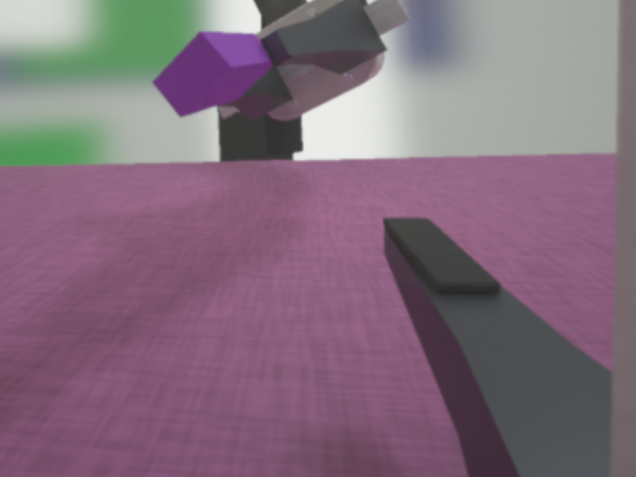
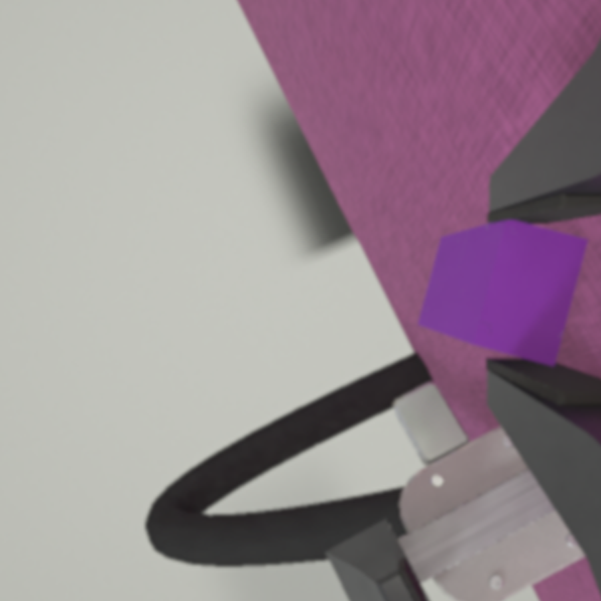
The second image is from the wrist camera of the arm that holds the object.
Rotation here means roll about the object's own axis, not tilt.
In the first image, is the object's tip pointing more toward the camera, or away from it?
Toward

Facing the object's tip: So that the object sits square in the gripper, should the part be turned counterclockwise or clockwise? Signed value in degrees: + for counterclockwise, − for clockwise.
-14

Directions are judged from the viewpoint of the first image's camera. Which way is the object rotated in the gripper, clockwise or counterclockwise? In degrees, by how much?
Counterclockwise, 14°

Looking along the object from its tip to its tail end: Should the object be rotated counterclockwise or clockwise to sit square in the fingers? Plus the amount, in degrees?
Clockwise, 14°

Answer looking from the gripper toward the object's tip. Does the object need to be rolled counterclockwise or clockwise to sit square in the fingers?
Counterclockwise

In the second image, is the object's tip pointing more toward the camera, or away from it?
Away
